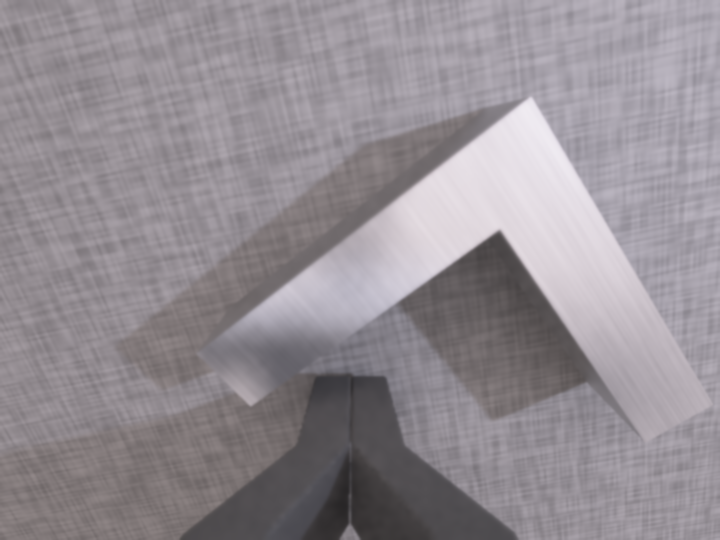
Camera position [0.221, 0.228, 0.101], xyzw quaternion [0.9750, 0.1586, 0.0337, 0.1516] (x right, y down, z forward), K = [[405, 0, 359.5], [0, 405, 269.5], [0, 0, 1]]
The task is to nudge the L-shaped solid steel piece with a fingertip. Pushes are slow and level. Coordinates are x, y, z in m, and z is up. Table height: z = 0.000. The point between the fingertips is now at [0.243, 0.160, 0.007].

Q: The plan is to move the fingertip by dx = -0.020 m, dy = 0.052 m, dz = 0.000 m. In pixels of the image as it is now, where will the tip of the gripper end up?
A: [338, 207]

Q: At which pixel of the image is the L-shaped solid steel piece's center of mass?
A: [467, 274]

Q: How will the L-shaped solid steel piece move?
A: It slides, and turns clockwise by about 35° (seen from above).
